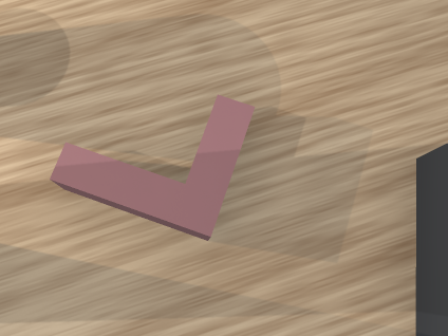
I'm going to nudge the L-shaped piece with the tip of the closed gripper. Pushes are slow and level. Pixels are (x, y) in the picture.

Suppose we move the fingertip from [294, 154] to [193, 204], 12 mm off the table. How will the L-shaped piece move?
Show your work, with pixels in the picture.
In the picture, it goes mostly left.
The center of mass is at [169, 177].
The push's line passes below the center of mass.
Pushing left, below the center of mass, turns it clockwise.
Answer: It slides, and turns clockwise by about 15° (seen from above).
